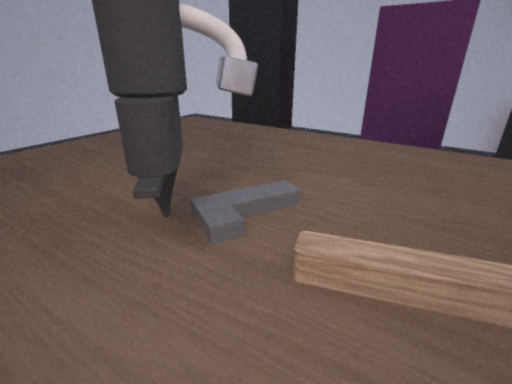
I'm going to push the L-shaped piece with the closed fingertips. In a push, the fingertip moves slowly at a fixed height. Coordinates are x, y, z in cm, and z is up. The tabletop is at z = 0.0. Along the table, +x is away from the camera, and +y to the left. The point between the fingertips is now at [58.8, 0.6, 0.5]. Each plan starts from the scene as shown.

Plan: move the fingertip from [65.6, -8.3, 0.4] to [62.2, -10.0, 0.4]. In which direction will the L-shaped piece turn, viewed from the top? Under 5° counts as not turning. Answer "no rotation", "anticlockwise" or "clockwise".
clockwise

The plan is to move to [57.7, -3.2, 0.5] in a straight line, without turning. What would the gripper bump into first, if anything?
The L-shaped piece

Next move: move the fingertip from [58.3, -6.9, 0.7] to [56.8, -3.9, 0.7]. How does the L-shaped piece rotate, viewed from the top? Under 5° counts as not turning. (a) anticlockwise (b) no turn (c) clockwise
c

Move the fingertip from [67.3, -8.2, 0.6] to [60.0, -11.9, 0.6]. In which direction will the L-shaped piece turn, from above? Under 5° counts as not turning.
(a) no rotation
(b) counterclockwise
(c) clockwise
c

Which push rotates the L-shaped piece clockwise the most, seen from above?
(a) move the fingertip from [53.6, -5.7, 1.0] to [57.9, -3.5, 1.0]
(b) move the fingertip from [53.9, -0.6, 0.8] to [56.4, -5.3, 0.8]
(a)

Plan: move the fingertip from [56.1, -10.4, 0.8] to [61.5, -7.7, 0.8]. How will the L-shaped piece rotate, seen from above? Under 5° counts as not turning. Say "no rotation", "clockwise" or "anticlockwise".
anticlockwise
